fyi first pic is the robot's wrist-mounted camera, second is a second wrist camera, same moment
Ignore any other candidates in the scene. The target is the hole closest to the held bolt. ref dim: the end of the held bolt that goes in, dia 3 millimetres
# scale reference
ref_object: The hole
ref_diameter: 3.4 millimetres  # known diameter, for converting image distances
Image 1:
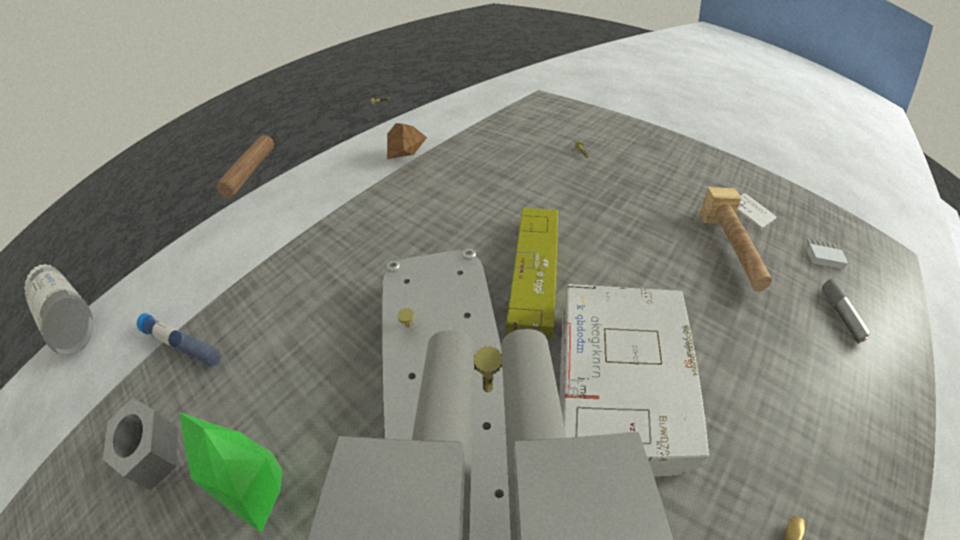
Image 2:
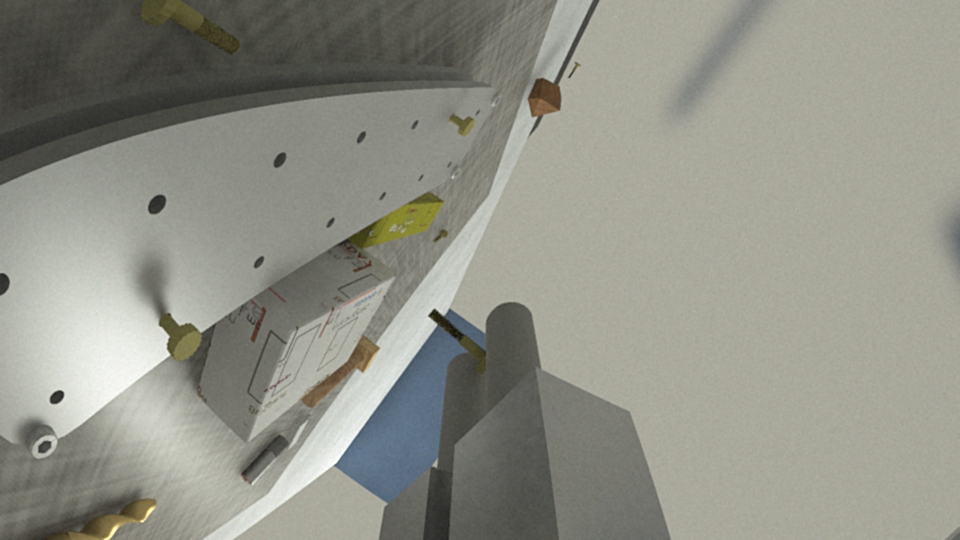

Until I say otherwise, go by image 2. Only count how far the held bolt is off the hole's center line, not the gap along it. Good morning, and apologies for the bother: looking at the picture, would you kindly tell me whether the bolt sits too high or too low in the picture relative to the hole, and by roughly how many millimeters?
Too low, by 3.0 mm
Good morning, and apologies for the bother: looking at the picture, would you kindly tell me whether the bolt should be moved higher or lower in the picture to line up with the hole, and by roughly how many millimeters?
Higher, by 3.0 mm
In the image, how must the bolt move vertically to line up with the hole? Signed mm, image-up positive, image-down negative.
+3.0 mm
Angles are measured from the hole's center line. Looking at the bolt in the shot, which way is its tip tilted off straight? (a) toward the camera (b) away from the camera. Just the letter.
b
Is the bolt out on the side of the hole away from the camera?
No
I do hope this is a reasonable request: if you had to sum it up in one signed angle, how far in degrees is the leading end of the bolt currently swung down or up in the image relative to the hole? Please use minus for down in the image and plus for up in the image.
+5°
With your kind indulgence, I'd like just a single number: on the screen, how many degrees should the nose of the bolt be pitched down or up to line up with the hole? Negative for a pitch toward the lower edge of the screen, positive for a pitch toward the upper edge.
-5°
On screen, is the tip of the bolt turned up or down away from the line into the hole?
up
